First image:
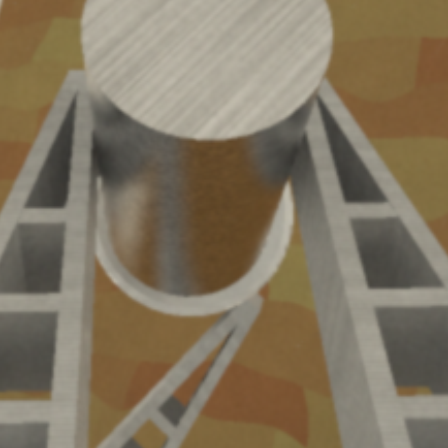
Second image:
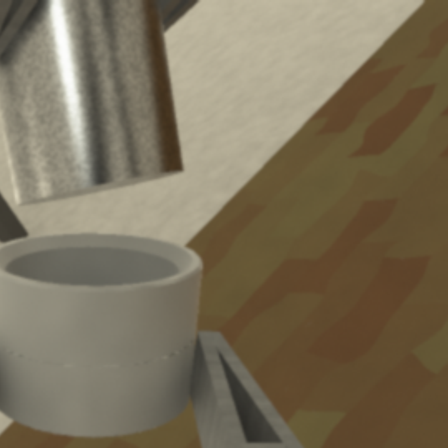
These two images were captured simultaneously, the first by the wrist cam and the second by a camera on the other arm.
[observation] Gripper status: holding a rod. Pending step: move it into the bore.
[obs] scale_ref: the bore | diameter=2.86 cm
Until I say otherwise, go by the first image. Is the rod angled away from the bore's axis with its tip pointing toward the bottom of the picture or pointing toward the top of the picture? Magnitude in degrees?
Down, 17°

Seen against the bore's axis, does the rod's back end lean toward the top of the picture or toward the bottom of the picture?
Up
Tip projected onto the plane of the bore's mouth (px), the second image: x=97, y=259
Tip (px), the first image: x=187, y=218
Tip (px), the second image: x=99, y=188
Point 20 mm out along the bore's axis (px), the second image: x=95, y=126

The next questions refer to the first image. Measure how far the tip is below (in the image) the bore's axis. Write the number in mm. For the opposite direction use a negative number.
+2.0

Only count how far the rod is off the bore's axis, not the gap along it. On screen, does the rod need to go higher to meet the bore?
Yes
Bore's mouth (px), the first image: x=190, y=211
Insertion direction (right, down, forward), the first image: [0.04, 0.14, 0.99]
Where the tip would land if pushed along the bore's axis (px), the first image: x=185, y=223
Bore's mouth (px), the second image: x=91, y=256
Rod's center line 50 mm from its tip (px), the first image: x=203, y=49

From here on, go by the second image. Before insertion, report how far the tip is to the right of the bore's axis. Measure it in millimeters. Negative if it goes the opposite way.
+0.9

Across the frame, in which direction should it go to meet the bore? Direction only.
left

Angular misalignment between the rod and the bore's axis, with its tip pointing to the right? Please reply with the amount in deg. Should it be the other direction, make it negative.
+12

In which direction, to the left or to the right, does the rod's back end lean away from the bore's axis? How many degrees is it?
Left, 12°
